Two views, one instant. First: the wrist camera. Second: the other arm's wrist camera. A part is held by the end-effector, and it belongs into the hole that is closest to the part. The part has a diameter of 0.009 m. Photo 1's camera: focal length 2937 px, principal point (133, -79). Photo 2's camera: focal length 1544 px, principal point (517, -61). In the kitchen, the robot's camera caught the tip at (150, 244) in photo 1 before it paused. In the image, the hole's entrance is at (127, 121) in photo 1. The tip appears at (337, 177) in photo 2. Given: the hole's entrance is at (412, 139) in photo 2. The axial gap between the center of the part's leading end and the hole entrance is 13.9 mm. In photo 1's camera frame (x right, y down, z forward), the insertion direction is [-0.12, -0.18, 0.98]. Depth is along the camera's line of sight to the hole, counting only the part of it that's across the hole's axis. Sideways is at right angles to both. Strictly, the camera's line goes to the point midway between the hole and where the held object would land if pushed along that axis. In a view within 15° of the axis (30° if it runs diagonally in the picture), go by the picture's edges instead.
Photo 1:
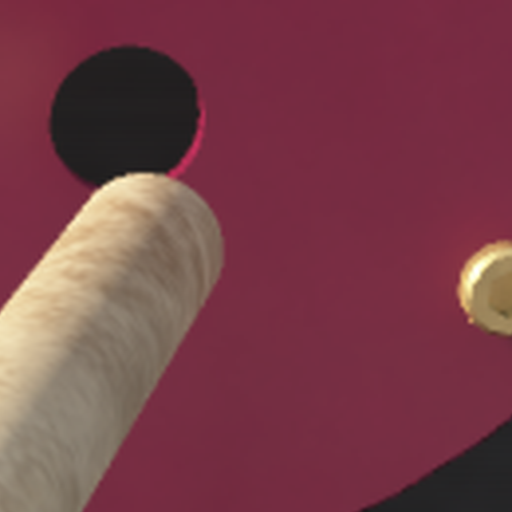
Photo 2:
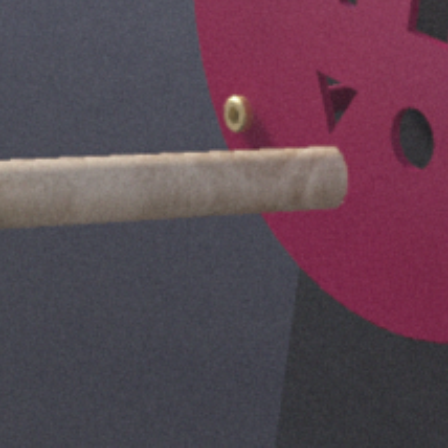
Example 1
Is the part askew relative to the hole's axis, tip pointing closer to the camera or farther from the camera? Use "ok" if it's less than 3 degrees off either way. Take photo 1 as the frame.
Farther
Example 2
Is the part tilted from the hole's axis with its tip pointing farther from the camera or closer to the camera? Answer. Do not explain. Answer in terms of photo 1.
Farther
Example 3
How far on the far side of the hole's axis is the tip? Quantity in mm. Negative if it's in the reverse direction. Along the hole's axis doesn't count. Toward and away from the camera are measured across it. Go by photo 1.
3
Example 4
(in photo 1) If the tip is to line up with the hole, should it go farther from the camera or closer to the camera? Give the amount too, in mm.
Closer, 3 mm
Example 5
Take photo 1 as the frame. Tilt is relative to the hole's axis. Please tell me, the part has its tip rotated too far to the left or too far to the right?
Too far to the right.
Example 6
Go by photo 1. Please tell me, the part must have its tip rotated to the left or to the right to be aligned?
To the left.
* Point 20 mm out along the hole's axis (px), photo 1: (169, 209)
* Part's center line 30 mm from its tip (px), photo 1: (31, 418)
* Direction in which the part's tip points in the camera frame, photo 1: [0.20, -0.18, 0.96]
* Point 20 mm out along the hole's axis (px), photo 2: (309, 159)
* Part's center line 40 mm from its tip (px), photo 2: (60, 191)
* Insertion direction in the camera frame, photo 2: [0.69, -0.05, 0.72]
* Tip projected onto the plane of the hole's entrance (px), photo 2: (407, 162)
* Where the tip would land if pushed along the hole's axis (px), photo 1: (122, 180)
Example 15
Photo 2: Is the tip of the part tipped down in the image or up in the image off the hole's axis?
Down
